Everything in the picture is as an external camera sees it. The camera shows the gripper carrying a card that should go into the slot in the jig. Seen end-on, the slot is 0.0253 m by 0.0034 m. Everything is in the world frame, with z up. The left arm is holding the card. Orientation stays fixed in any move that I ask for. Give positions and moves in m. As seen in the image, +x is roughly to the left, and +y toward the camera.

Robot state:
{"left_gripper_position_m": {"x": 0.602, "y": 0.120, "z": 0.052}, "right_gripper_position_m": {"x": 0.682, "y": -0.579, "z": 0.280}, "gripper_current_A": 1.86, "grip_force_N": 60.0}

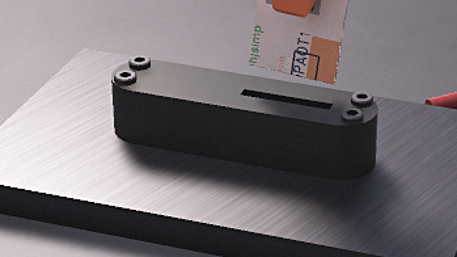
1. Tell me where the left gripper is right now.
{"x": 0.602, "y": 0.120, "z": 0.052}
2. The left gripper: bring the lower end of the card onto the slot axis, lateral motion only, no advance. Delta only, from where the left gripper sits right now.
{"x": 0.001, "y": 0.005, "z": 0.000}
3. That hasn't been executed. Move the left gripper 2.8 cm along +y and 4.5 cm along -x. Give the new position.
{"x": 0.557, "y": 0.148, "z": 0.052}
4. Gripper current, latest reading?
1.86 A
